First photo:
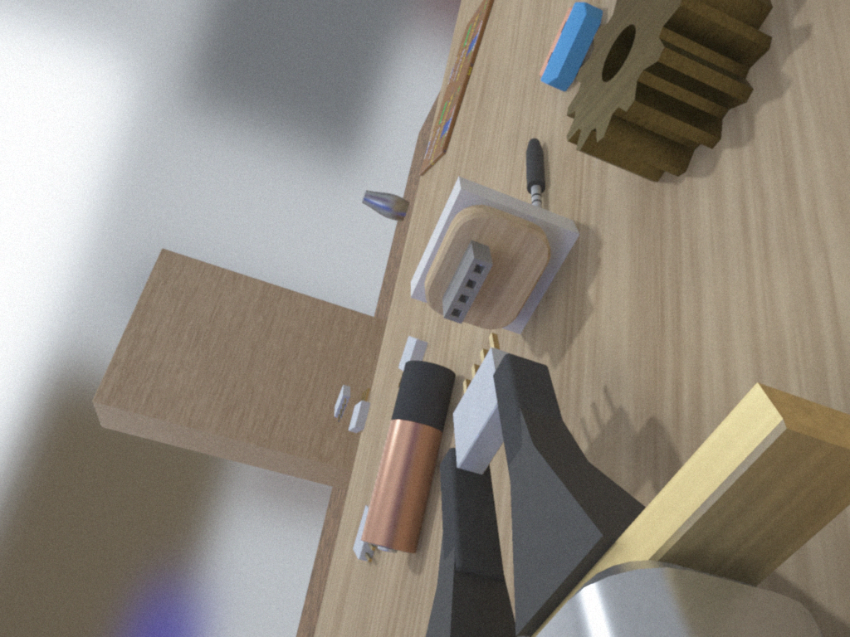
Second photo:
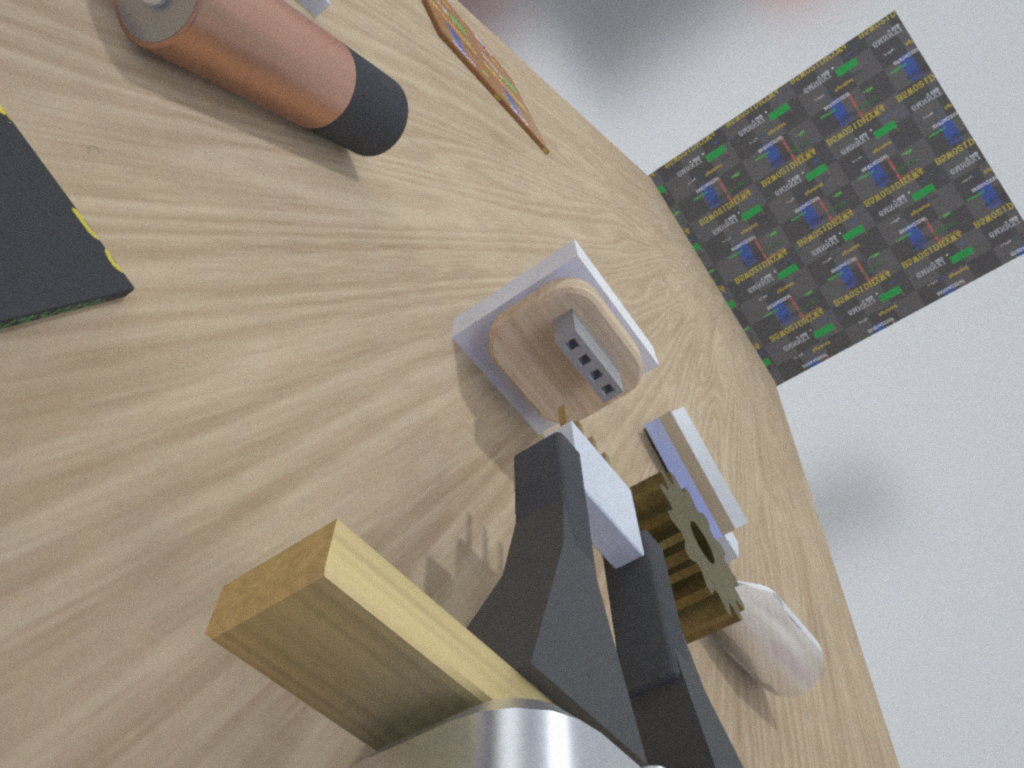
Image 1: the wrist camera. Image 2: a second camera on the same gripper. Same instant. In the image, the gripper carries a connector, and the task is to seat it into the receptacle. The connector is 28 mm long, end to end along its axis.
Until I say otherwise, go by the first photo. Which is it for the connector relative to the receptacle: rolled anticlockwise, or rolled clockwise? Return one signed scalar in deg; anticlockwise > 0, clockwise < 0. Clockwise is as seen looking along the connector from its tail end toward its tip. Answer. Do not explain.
0
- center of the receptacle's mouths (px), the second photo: (590, 367)
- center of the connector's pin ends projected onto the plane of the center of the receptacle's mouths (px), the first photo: (472, 303)
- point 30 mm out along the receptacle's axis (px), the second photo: (604, 448)
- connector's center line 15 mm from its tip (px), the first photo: (485, 399)
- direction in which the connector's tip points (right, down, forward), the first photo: [-0.01, -0.55, 0.83]
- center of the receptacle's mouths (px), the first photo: (467, 292)
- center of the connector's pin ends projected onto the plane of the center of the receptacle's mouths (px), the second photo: (573, 365)
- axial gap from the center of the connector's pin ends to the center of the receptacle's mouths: 25.7 mm
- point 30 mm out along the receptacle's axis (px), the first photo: (476, 357)
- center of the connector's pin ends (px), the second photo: (583, 432)
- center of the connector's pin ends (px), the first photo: (479, 359)
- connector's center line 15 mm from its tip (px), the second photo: (591, 480)
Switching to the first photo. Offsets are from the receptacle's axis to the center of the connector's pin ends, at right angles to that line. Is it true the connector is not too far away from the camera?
No
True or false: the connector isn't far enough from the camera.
False
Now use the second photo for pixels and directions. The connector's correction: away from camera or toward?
Away from the camera.
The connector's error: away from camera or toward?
Toward the camera.
